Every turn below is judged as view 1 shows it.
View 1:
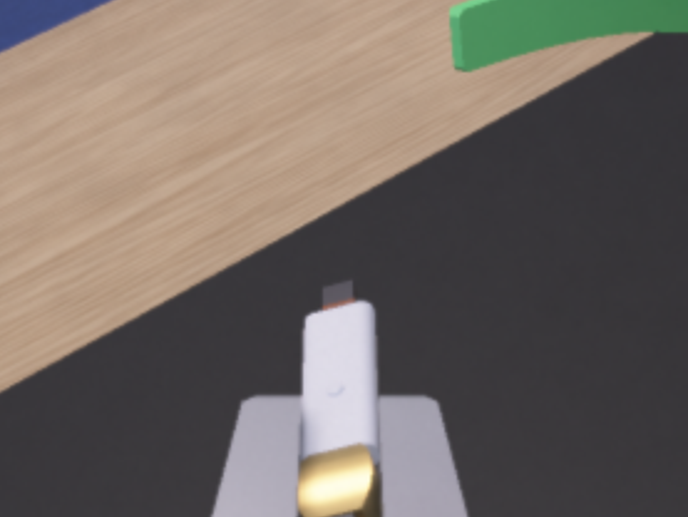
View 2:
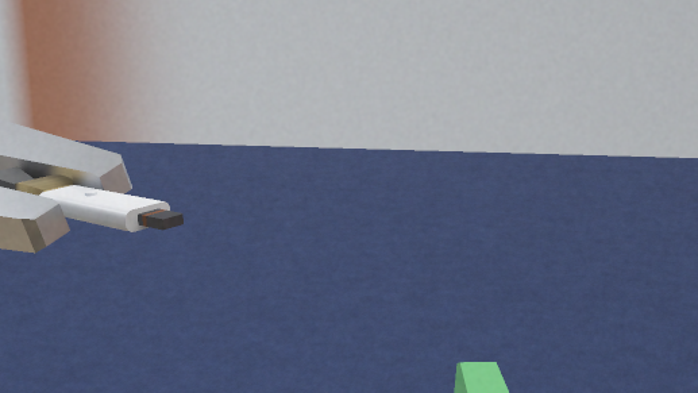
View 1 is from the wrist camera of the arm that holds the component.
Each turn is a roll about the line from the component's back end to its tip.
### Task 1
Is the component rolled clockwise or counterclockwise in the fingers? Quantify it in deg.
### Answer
Counterclockwise, 18°
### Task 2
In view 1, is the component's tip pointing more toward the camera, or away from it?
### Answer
Away
